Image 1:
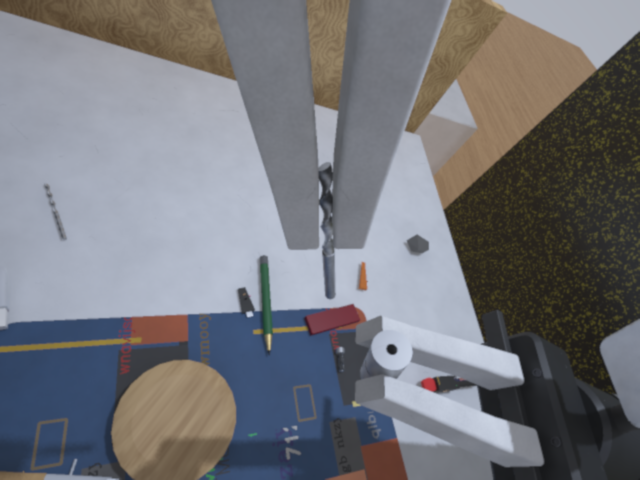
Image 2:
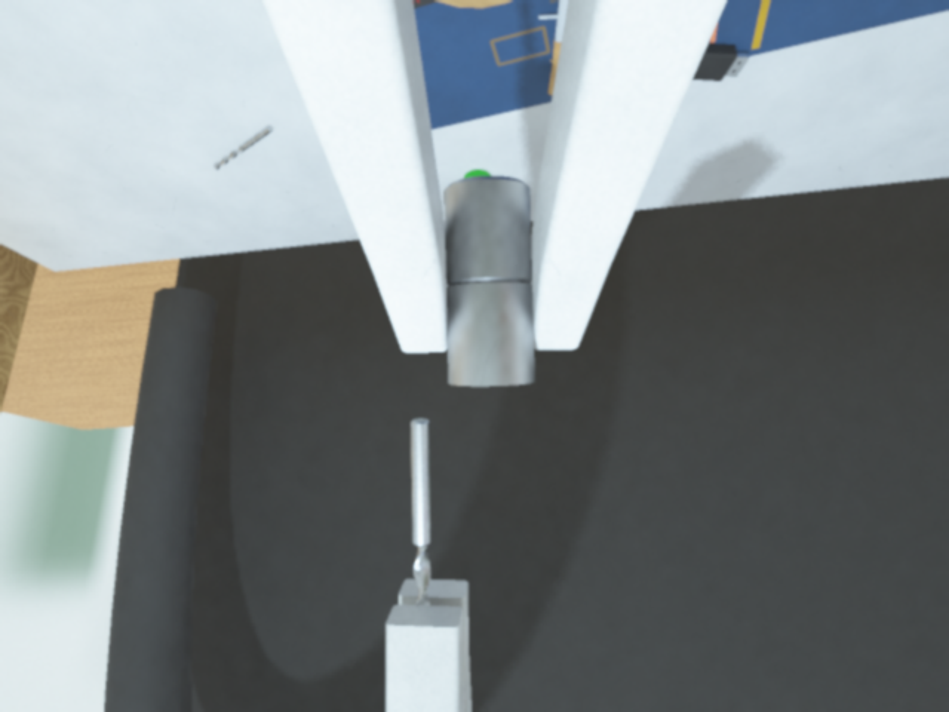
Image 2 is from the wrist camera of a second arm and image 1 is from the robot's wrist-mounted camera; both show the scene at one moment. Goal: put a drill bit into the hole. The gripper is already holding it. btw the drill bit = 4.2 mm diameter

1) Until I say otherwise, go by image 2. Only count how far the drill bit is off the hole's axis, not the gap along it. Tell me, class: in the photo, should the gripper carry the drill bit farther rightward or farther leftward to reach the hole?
It should carry it farther rightward.
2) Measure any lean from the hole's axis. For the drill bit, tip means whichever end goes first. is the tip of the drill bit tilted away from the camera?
no
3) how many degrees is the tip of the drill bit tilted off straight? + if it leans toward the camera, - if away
+5°
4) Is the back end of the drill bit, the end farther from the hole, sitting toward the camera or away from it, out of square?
Away from it
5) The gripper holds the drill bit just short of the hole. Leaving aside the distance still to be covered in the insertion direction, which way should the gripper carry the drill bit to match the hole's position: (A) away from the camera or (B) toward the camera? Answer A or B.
B
